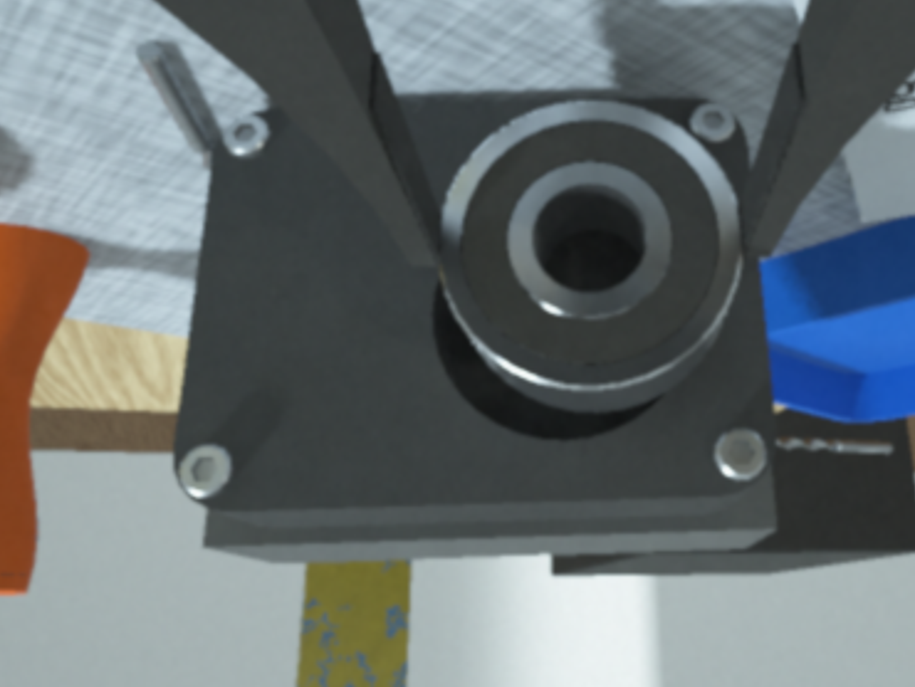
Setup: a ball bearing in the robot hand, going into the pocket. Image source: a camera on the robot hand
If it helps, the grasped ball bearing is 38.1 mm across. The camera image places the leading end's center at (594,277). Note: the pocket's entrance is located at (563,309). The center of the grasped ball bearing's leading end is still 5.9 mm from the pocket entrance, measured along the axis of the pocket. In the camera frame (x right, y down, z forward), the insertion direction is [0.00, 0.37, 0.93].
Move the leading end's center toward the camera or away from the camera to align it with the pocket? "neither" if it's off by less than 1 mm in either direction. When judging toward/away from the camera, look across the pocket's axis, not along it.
toward

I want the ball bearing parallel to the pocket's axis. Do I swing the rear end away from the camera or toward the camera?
away

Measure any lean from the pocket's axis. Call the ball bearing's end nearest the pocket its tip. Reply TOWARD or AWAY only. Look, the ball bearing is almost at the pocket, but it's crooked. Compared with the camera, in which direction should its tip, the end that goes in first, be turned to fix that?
TOWARD

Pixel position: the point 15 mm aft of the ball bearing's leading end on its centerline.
(590,243)

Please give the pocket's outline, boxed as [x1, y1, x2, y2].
[432, 191, 694, 439]

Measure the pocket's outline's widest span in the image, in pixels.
262 px

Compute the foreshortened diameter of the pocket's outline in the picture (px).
248 px

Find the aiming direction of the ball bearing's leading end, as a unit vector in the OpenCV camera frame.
[0.03, 0.32, 0.95]

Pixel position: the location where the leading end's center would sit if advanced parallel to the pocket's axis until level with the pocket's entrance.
(594,291)

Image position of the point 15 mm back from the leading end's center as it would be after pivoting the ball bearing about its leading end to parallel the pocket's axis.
(593,236)

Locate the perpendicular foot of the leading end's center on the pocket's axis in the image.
(562,295)

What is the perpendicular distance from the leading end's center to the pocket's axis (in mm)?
5 mm
